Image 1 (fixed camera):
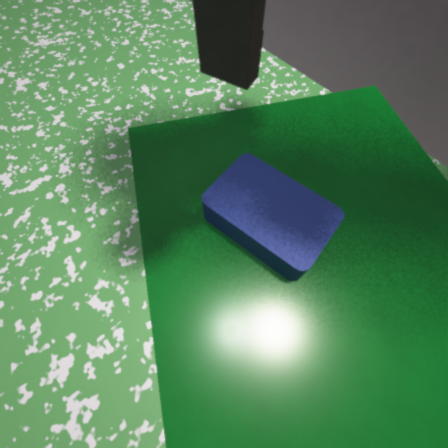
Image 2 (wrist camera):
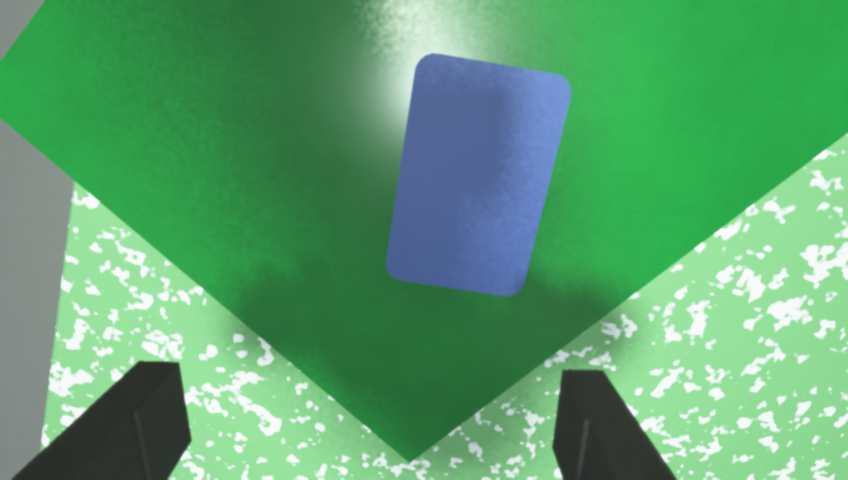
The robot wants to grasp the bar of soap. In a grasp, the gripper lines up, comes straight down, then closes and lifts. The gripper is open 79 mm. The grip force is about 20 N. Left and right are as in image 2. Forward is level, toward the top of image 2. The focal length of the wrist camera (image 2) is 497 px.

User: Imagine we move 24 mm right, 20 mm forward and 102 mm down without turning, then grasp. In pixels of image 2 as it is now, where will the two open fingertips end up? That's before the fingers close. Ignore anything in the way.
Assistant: (357, 195) and (558, 200)

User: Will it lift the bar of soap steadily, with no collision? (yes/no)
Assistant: yes

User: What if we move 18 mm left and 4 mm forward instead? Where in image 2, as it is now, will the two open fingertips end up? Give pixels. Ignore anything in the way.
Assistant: (99, 385) and (475, 392)

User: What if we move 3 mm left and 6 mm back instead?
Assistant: (176, 426) and (539, 433)
